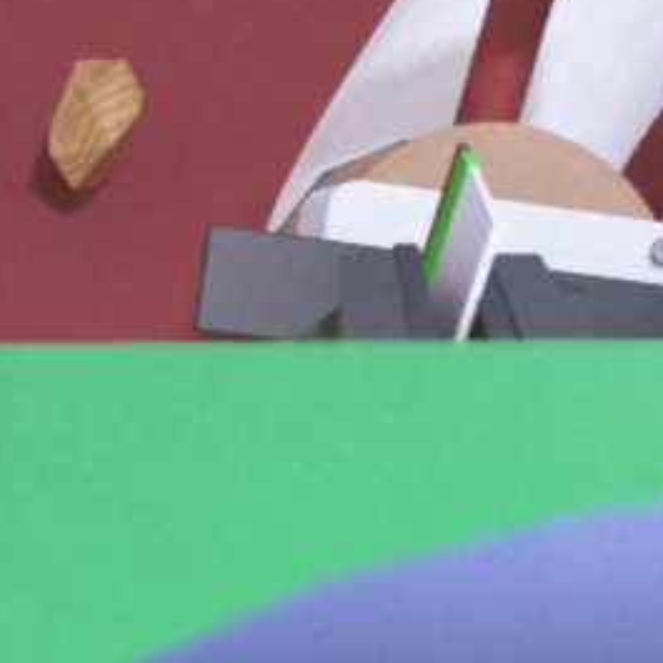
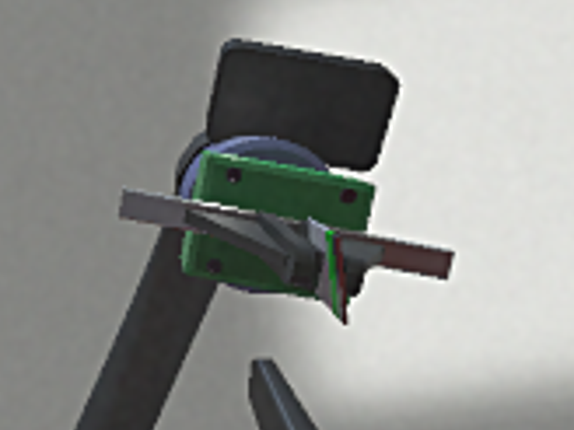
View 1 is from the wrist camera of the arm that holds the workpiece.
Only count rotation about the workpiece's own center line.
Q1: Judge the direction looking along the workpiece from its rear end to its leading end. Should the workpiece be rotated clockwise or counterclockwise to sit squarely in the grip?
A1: counterclockwise
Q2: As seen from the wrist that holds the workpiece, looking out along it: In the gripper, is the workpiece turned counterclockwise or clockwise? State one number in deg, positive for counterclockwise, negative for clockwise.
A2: -17
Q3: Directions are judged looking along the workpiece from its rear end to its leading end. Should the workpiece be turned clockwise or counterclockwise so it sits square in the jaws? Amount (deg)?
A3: counterclockwise, 17°
